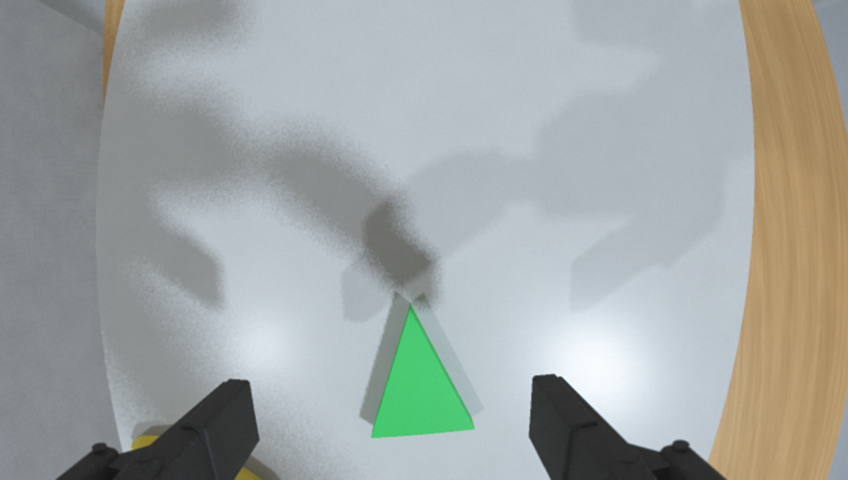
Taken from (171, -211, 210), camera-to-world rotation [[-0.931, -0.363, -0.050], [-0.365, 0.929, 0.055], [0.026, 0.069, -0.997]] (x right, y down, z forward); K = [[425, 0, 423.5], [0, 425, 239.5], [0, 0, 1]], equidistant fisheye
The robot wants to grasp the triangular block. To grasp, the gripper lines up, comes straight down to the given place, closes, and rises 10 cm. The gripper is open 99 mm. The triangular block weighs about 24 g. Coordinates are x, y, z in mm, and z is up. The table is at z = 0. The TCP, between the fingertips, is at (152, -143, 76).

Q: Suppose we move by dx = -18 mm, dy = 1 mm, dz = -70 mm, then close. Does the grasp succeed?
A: Yes

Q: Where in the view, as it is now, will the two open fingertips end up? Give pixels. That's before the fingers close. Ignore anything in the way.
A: (333, 366) and (525, 359)

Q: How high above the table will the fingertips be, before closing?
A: 6 mm
